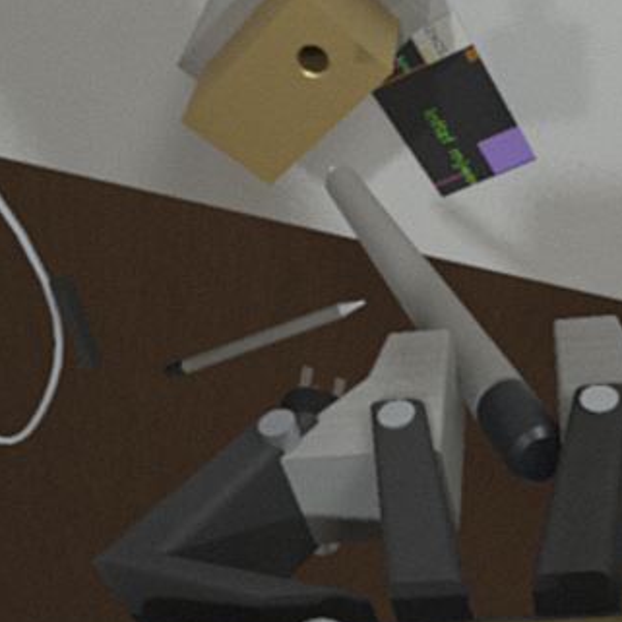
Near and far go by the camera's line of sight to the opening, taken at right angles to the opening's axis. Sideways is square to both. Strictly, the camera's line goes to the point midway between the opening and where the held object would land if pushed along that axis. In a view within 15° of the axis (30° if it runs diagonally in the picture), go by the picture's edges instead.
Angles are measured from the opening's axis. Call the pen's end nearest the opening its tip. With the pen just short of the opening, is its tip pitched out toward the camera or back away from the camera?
Back away from the camera

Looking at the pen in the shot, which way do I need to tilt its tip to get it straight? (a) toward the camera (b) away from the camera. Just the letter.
a

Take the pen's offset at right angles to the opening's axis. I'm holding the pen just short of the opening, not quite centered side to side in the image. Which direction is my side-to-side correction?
Leftward.

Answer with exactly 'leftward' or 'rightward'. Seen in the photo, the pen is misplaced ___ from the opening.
rightward

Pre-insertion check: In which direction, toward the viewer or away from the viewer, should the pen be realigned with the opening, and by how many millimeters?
Away from the viewer, 6.6 mm

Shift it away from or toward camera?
Away

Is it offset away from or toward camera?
Toward

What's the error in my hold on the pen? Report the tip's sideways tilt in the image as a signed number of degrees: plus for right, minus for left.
-12.0°

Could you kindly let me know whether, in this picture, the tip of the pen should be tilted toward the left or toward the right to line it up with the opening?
The tip should be tilted toward the right.

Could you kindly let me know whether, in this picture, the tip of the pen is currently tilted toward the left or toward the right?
The tip is tilted toward the left.
